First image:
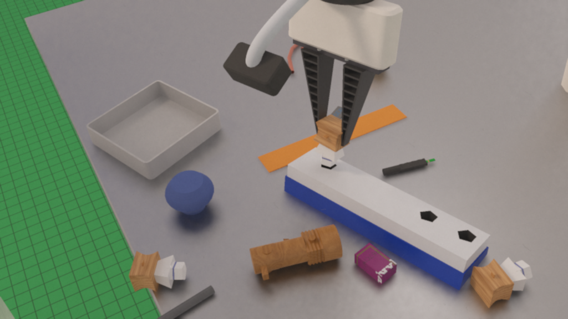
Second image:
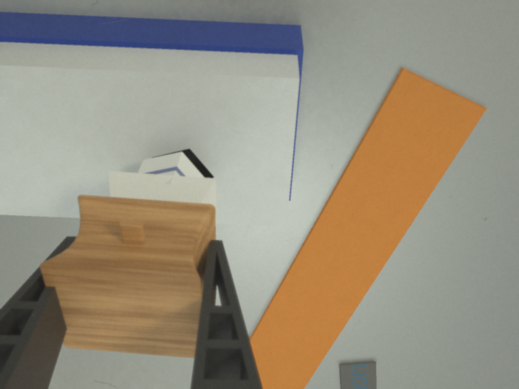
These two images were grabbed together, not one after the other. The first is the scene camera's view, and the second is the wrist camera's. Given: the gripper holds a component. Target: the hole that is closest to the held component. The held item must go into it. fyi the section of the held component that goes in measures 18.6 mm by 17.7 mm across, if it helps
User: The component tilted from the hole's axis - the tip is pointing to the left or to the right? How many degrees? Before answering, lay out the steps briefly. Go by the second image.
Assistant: Tip at [173, 177]
30 mm back along its center line: [148, 249]
If it were straight, that would be at [154, 247]
The difference has a component of 5.3 px to the left
At about 4.24 px/mm, that's 5.3 / 4.24 = 1.2 mm
Its tail end leans asin(1.2 / 30) = 2° that way, so its tip points to the right
Answer: 2° right
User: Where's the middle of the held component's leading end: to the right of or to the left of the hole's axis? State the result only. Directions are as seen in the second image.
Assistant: Left
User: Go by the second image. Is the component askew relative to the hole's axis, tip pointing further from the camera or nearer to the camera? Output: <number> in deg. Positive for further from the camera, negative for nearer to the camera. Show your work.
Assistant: If it were straight, the component would be seen about 35° from end-on
It's seen about 37° from end-on
Its tail end leans 37 - 35 = 2° further from the camera, so its tip points nearer to the camera
Answer: -2
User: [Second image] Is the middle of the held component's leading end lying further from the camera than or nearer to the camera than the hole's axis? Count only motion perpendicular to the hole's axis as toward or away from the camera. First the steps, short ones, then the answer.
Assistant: The second image: tip at [173, 177], hole at [180, 175]
The first image: tip at [327, 162], hole at [328, 164]
Let g be the gap along the axis, d the offset away from the second image's camera, and s the offset to the right in the second image
s ≈ -1.8 mm
In the second image it looks 1.0 mm out along the axis: 0.58 g + 0.82 d + 0.01 s = 1.0
In the first image it looks 2.9 mm out along the axis: 0.83 g + 0.37 d + 0.42 s = 2.9
Solving: g = 5.6 mm, d = -2.7 mm
Answer: Nearer
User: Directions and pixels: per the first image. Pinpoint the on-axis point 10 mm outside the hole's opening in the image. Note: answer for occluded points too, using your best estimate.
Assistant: [329, 157]
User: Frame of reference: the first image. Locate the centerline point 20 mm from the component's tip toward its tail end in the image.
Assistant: [330, 147]
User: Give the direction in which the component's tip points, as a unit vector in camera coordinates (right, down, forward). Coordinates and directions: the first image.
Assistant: [-0.10, 0.81, 0.57]
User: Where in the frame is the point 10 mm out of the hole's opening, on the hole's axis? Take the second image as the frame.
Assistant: [175, 195]
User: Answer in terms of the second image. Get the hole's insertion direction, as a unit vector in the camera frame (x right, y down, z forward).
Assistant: [0.02, -0.59, 0.80]
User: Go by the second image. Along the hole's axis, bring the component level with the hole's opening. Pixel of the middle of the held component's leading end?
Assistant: [176, 166]
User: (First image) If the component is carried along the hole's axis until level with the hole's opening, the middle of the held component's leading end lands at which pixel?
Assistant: [327, 166]
